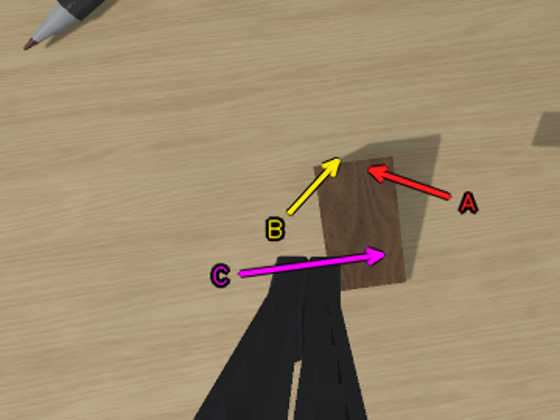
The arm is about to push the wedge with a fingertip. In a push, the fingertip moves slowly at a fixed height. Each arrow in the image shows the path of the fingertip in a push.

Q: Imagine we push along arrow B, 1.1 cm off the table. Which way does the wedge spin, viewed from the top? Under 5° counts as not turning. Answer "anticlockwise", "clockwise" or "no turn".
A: clockwise
